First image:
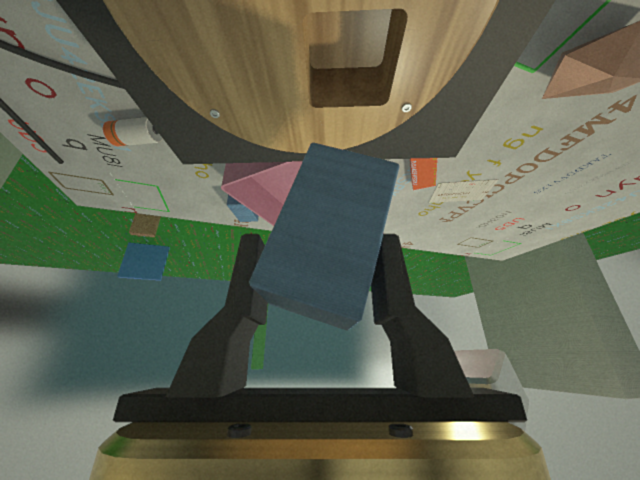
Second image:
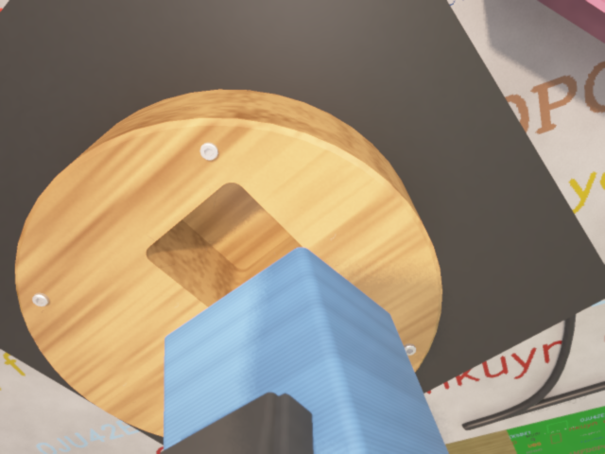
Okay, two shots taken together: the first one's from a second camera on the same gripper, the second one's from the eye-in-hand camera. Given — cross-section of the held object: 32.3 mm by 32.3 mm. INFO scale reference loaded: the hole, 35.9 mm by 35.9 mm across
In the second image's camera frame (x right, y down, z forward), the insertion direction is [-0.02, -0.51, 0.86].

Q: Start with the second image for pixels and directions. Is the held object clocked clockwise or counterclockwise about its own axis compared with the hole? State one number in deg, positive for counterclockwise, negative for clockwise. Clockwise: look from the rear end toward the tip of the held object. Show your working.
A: Across its tip, its midline runs from (226, 359) to (348, 283)
Matched to the hole, that would run from (228, 360) to (346, 282)
So it's rolled about 2° clockwise
Answer: -2

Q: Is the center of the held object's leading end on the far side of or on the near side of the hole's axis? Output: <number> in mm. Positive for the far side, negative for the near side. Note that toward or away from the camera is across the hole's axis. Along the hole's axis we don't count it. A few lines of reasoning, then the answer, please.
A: The second image: tip at (284, 323), hole at (232, 259)
The first image: tip at (350, 179), hole at (351, 66)
Let g be the gap along the axis, d the offset away from the second image's camera, and s the offset to the right in the second image
s ≈ 13.8 mm
In the second image it looks 10.2 mm out along the axis: 0.58 g + 0.81 d - 0.08 s = 10.2
In the first image it looks 37.5 mm out along the axis: 0.53 g - 0.73 d + 0.44 s = 37.5
Solving: g = 39.5 mm, d = -14.4 mm
Answer: -14.4

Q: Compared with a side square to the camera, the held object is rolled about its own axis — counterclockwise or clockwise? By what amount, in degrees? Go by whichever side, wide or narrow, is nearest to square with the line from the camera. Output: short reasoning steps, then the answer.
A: Across its tip, its midline runs from (226, 359) to (348, 283)
Square to the camera, that would run from (205, 342) to (360, 305)
So it's rolled about 31° counterclockwise
Answer: 31° counterclockwise

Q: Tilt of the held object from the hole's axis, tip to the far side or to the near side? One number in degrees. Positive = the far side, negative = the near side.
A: -12

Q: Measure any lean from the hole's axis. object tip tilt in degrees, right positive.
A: -13

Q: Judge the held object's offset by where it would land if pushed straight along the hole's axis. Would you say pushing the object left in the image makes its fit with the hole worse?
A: No
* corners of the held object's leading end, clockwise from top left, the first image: (313, 142), (398, 162), (379, 209), (314, 191)
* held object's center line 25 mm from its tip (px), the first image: (332, 232)
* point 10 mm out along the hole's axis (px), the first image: (352, 83)
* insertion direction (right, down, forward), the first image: [0.00, -0.91, 0.41]
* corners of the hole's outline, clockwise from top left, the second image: (140, 253), (232, 177), (321, 264), (231, 326)
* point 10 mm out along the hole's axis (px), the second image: (227, 280)
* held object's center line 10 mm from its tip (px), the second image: (294, 370)
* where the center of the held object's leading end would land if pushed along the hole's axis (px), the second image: (287, 222)
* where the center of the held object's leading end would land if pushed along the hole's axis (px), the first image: (345, 110)
